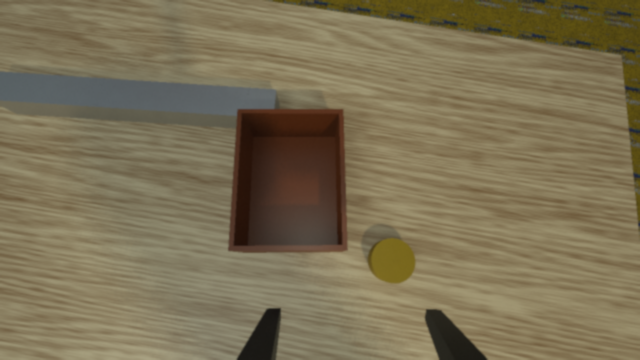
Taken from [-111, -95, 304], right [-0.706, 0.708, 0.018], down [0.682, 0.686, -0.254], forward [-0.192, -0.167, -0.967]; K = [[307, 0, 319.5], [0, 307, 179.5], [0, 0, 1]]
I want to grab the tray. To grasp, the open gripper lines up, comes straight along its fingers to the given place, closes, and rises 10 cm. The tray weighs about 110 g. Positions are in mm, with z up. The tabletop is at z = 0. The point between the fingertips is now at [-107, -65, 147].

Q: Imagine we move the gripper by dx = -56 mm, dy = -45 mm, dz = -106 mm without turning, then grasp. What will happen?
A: It's held firmly, and lifts cleanly.

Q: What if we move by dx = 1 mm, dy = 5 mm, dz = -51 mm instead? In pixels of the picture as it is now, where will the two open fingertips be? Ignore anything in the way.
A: [294, 305] and [402, 306]

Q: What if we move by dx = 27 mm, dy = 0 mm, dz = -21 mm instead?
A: [247, 344] and [379, 345]

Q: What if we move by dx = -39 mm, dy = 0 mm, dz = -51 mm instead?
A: [332, 254] and [436, 255]
